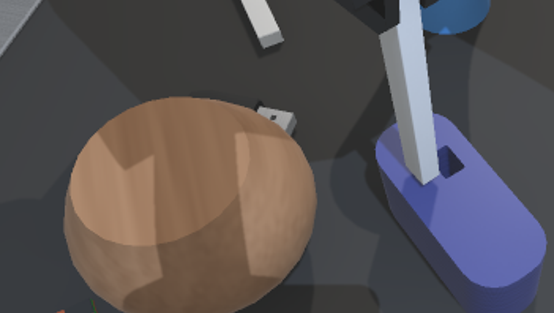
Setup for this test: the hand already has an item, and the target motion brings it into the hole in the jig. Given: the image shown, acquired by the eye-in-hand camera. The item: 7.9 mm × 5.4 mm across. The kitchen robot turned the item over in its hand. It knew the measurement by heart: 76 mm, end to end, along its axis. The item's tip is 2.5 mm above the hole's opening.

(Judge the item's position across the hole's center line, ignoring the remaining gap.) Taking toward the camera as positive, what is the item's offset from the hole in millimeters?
3.4 mm
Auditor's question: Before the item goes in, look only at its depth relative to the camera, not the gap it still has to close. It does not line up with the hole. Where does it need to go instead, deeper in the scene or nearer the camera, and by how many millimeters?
Deeper in the scene, 3.4 mm
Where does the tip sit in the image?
(422, 170)
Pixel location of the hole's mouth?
(446, 161)
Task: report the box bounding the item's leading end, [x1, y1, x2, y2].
[405, 154, 440, 185]
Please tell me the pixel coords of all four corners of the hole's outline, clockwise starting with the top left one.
(426, 156), (446, 144), (465, 167), (445, 179)
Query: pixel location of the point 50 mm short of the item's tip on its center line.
(399, 26)
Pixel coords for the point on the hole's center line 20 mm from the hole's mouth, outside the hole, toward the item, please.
(441, 115)
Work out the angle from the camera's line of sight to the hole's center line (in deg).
33.4°
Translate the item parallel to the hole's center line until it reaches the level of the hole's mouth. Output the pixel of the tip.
(423, 175)
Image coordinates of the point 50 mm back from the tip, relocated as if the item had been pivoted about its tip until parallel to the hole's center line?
(399, 26)
